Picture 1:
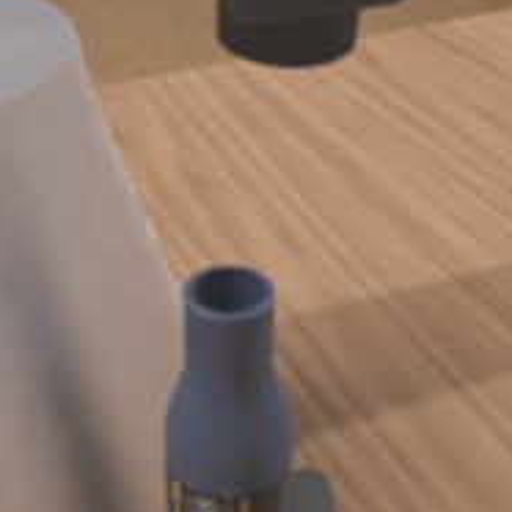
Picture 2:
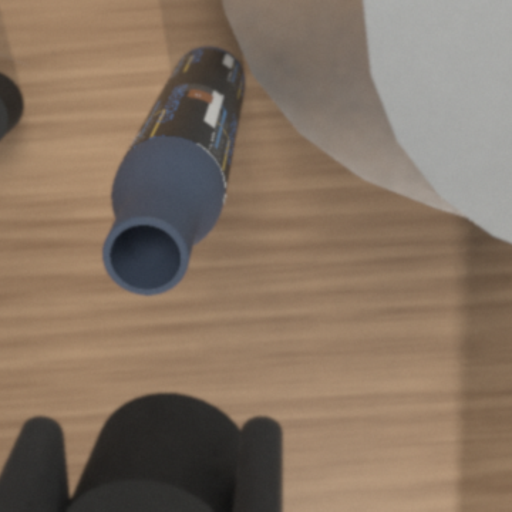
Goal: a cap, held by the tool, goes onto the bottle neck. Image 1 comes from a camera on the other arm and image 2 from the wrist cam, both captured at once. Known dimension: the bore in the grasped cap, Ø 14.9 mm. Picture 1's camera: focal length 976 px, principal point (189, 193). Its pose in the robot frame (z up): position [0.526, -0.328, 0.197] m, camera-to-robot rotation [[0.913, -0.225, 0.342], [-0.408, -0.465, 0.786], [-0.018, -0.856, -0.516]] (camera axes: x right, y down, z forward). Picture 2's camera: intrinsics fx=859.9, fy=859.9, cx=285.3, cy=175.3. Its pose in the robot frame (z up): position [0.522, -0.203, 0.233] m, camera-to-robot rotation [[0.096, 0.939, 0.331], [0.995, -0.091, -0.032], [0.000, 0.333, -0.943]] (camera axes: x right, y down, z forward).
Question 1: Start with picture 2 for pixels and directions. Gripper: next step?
Tilt the cap's tail end 4° right, pivoting on its leading end. Shift the cap 10.6 mm left and 8.3 mm toward the camera. Then guide it straight on.
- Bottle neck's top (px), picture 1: (228, 289)
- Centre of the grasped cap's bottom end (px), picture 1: (285, 37)
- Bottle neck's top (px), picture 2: (145, 257)
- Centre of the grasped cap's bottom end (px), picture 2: (174, 457)
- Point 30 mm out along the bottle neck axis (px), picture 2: (106, 364)
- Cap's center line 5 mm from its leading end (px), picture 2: (165, 486)
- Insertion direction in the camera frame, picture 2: [0.00, -0.33, 0.94]
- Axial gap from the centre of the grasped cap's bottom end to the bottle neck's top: 32.9 mm
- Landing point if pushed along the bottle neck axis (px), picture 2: (200, 321)
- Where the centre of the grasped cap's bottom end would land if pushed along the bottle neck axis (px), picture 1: (278, 244)
